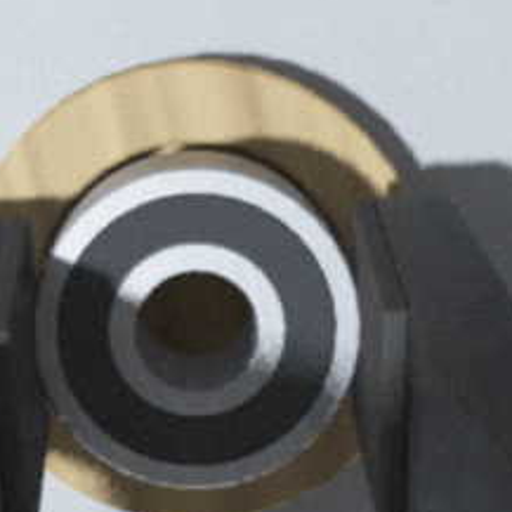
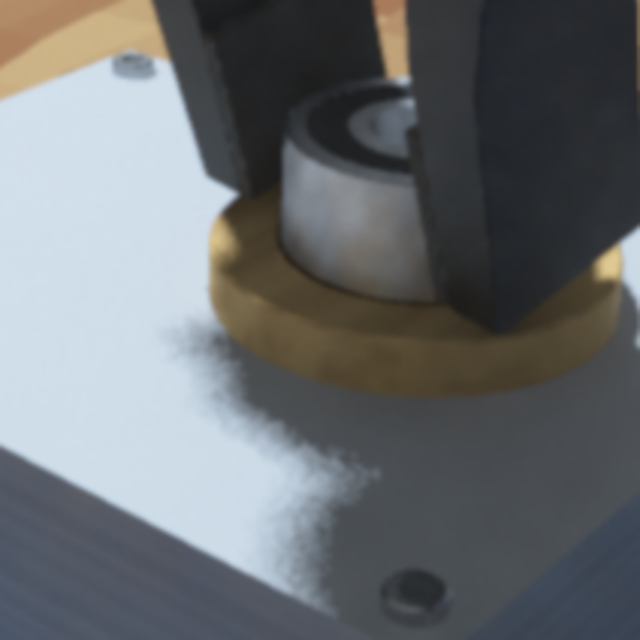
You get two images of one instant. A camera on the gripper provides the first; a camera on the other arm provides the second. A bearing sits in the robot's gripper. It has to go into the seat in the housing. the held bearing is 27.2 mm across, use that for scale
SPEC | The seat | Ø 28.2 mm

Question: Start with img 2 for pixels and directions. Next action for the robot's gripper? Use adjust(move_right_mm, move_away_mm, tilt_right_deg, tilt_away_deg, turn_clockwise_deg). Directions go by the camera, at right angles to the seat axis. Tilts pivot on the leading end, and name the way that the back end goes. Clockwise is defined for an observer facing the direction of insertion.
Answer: adjust(0.1, 0.1, 0, 0, 0)
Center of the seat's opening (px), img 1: (194, 298)
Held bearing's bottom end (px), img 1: (194, 300)
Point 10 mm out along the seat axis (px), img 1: (196, 322)
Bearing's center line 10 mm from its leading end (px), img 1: (196, 324)
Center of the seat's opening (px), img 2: (414, 239)
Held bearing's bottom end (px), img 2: (413, 238)
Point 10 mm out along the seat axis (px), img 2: (420, 150)
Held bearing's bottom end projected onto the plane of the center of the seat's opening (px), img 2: (413, 239)
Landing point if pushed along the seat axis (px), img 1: (194, 299)
